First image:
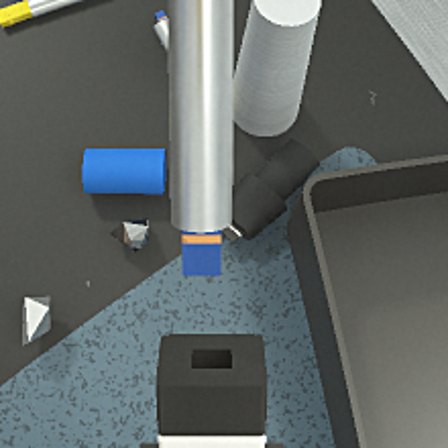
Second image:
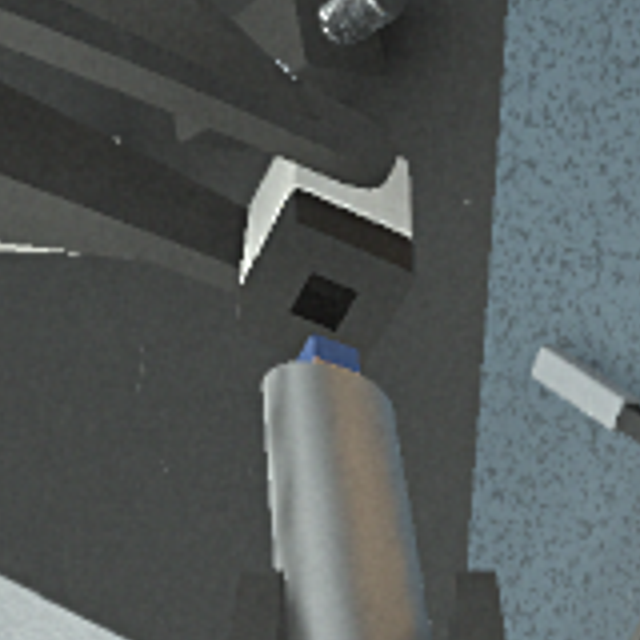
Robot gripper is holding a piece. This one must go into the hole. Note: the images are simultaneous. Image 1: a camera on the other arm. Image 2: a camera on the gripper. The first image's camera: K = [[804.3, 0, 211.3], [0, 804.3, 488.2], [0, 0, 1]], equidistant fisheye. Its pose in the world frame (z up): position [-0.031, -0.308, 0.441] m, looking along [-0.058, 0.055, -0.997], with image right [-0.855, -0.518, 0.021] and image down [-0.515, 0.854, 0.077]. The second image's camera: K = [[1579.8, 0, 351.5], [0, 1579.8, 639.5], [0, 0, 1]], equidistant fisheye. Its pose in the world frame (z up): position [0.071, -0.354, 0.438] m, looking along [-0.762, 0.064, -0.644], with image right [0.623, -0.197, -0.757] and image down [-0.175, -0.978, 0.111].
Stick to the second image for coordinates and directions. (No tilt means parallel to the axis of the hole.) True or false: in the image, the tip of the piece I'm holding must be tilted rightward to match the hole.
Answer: True
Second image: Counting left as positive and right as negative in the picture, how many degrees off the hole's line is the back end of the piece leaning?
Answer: -5°
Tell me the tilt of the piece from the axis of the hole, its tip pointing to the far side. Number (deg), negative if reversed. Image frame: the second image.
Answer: -2
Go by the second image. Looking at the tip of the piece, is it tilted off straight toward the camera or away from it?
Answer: Toward
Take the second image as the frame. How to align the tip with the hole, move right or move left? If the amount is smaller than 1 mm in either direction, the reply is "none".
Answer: none
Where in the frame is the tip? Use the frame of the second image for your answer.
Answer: x=323, y=358
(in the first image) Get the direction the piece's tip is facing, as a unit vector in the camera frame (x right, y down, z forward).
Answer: [0.00, 0.84, 0.54]
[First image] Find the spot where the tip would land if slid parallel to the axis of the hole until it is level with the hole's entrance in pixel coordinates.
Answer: x=202, y=359
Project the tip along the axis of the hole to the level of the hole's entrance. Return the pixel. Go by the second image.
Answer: x=326, y=291
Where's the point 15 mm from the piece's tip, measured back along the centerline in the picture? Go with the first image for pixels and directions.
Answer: x=201, y=132
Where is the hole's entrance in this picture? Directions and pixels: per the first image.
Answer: x=211, y=358
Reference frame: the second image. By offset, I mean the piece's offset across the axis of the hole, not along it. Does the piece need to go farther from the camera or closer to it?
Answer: Farther from the camera, by 1.1 mm.
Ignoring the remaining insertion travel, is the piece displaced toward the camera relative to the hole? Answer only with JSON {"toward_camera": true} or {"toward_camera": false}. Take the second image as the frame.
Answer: {"toward_camera": true}
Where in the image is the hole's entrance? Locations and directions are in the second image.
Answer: x=323, y=302
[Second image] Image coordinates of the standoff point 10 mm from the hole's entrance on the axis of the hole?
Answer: x=321, y=363
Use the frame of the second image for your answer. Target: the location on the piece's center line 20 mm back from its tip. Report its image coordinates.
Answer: x=342, y=517
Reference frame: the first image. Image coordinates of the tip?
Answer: x=202, y=270
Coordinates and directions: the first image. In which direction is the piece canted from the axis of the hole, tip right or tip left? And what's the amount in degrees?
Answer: 0 degrees
